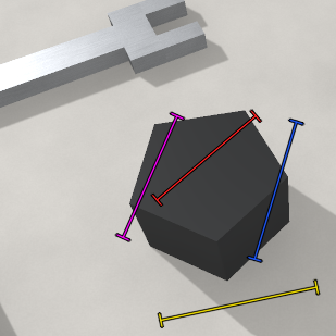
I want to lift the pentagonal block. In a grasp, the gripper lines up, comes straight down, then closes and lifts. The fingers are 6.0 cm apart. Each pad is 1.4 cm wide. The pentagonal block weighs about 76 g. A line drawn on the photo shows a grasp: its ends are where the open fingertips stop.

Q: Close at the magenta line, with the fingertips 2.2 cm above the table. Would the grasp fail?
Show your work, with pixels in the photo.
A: Open fingertips: [123, 237] and [177, 116]
Way in: clear.
The fingers overlap it by 1.4 cm from their tips.
Width at the pads: 4.0 cm
Once gripped, the pads press on it about 20° from head-on.
Weight: about 76 g
Center of mass: [212, 192], 2.4 cm horizontally from the middle of where it's gripped
The pads can hold that.
Answer: No.
